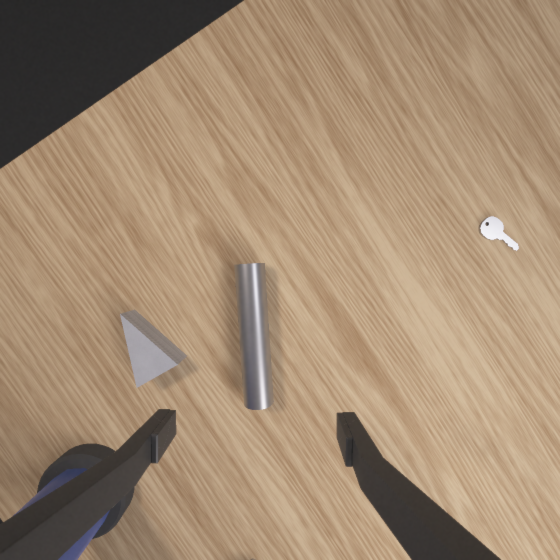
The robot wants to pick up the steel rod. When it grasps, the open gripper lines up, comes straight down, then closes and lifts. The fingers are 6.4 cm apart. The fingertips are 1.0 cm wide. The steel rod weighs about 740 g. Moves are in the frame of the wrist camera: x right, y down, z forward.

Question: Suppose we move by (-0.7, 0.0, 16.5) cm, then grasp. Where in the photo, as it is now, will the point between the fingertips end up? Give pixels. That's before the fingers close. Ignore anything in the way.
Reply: (263, 337)

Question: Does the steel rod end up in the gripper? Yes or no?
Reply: Yes
